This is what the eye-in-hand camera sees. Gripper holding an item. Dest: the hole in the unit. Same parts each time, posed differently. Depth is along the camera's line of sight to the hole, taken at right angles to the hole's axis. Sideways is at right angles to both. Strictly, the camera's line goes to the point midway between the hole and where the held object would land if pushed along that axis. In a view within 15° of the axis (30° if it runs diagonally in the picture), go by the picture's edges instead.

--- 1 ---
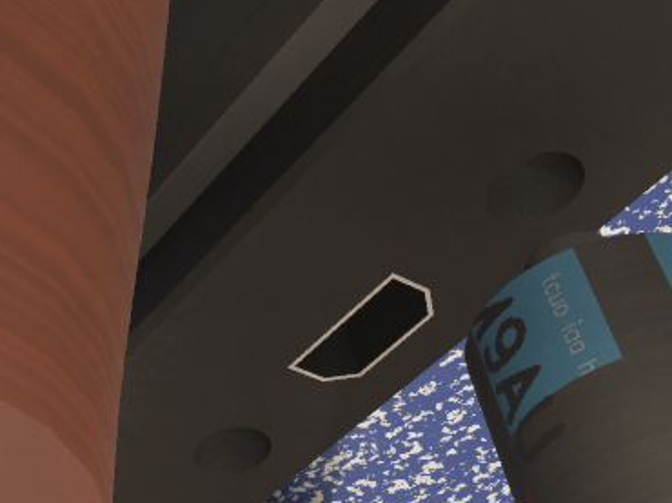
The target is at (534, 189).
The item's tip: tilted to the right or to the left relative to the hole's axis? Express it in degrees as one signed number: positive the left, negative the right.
0.0
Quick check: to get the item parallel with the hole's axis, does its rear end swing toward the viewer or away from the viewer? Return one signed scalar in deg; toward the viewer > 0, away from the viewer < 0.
0.0
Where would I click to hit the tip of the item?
(566, 262)
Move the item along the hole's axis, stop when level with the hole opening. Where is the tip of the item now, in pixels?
(534, 189)

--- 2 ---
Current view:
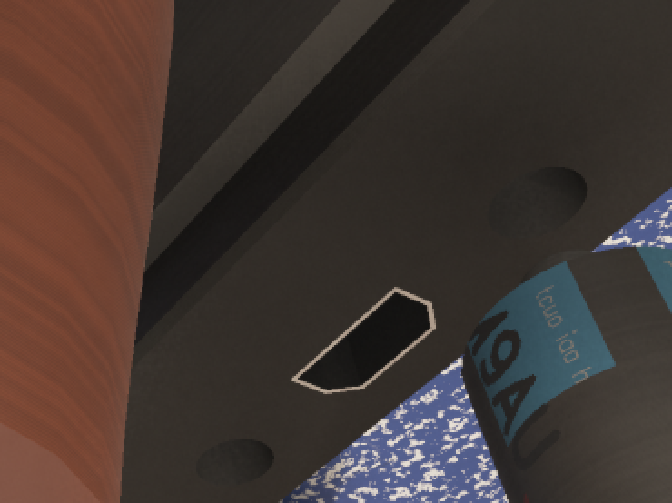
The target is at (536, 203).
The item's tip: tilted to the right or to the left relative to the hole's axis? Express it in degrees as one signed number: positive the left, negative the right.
1.2
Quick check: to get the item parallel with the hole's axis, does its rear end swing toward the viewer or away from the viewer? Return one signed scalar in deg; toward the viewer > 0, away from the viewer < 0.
-2.5
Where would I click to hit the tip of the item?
(561, 281)
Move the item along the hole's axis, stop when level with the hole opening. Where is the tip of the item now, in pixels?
(532, 213)

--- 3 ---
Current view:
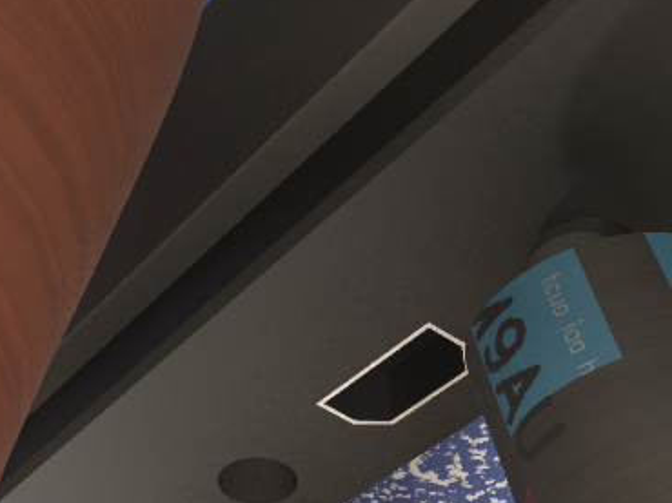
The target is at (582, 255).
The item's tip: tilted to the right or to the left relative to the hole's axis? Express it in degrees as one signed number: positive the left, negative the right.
10.2
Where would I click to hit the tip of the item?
(566, 262)
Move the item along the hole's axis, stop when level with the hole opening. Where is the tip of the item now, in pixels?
(565, 252)

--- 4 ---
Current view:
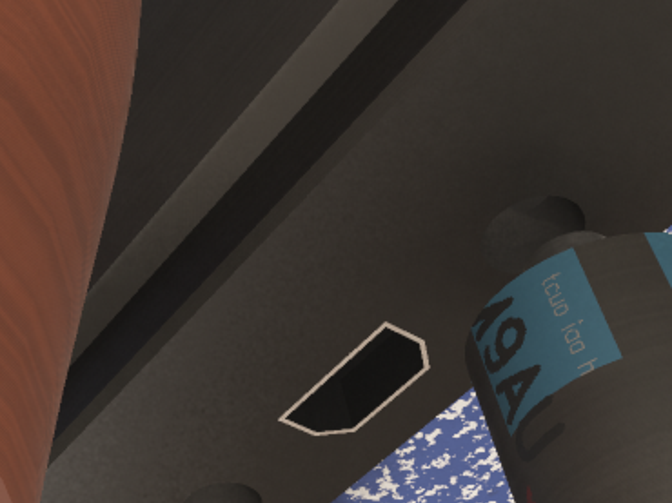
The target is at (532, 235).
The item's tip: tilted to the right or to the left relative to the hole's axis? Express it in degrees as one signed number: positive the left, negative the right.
0.2
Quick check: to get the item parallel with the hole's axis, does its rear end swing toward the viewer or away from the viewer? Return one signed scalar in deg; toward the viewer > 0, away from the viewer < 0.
4.3
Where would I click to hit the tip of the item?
(566, 262)
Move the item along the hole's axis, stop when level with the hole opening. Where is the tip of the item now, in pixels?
(560, 246)

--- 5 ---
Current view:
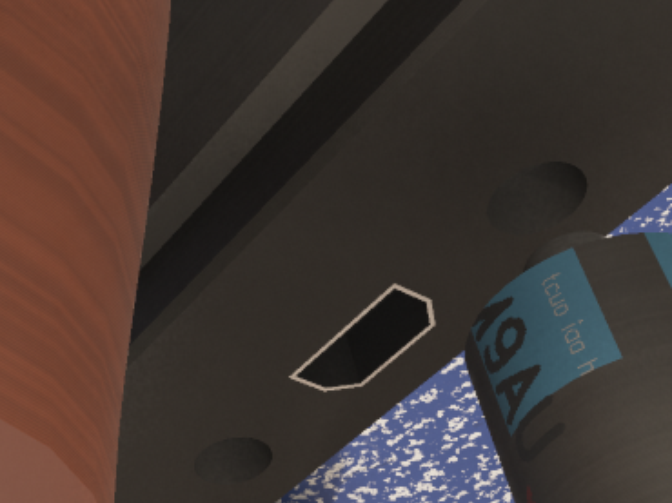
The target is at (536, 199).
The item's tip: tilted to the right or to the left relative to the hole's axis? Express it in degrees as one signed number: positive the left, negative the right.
-0.1
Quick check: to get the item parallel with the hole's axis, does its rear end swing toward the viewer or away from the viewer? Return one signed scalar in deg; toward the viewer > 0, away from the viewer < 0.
0.1
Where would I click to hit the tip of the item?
(566, 262)
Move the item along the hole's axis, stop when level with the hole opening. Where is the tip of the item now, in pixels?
(538, 197)

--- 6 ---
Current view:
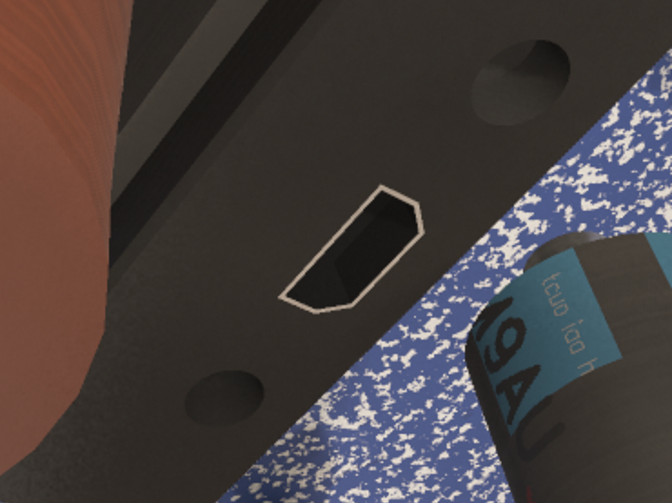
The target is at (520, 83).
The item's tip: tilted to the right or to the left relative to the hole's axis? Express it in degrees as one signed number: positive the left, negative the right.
-4.9
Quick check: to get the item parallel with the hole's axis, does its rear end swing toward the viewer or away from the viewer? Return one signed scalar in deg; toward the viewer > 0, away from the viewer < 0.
3.5
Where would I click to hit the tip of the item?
(566, 262)
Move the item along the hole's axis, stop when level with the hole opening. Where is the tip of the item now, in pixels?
(508, 163)
